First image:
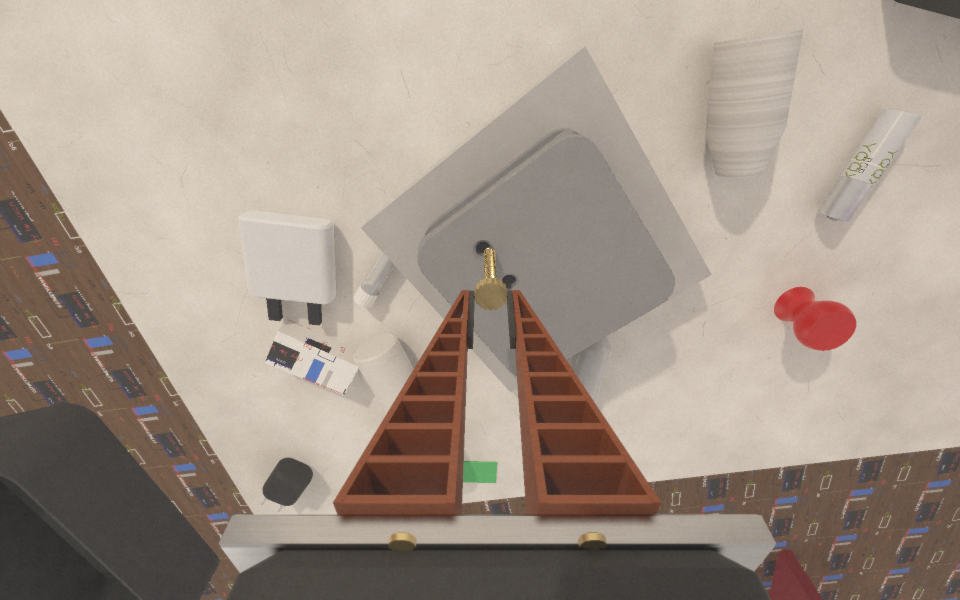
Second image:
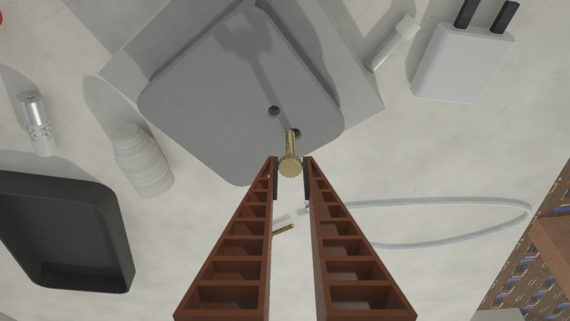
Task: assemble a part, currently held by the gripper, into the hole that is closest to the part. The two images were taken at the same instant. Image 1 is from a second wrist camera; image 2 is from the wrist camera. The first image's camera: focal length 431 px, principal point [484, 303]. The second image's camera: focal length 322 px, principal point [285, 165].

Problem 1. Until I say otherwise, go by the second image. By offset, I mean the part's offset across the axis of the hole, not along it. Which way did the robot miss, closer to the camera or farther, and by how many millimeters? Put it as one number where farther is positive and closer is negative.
-1.0 mm
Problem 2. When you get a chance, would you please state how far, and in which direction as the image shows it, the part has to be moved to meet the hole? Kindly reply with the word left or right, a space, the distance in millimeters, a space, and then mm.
right 2.6 mm
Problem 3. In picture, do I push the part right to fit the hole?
Yes
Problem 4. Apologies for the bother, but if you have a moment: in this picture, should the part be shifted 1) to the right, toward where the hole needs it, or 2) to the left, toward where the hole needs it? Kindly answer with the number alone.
1
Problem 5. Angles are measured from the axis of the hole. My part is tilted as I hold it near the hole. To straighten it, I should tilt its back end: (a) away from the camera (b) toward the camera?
a
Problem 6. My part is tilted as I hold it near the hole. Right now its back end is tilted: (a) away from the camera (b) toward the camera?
b
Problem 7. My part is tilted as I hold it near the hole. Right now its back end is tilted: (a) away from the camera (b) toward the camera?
b
